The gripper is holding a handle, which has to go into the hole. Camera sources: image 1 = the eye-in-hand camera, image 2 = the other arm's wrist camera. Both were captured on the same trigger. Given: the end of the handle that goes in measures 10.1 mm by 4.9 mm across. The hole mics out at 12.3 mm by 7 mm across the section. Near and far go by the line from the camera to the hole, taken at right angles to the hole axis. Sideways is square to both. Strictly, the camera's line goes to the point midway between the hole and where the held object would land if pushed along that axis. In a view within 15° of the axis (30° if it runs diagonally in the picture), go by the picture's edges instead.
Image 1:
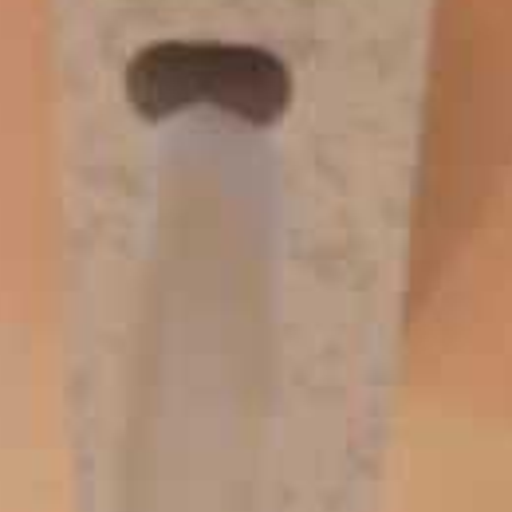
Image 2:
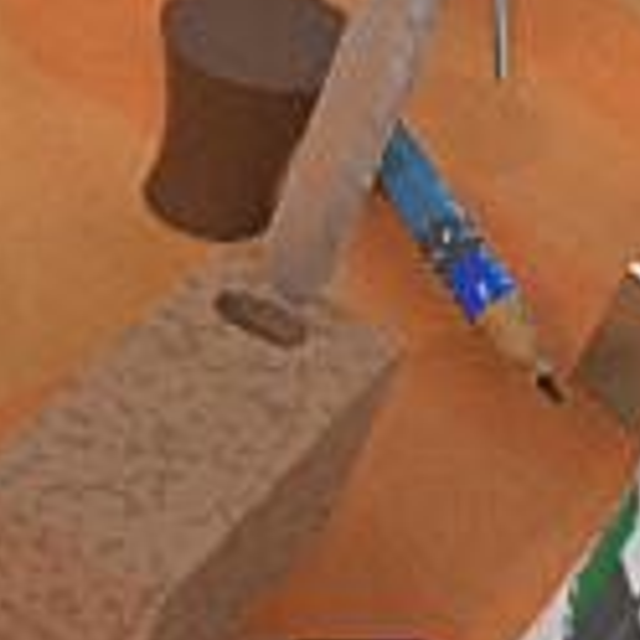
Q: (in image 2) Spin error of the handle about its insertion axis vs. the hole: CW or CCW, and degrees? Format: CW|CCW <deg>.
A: CW 26.5

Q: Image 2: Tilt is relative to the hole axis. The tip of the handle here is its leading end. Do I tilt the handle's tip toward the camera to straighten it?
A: Yes.

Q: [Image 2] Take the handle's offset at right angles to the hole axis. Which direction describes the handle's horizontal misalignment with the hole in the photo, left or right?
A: Right

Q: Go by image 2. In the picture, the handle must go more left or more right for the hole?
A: More left

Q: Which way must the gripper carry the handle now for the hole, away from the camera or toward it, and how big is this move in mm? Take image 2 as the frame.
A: Away from the camera, 0.7 mm.

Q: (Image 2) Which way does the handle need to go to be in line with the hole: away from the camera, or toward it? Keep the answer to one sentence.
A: It needs to go away from the camera.
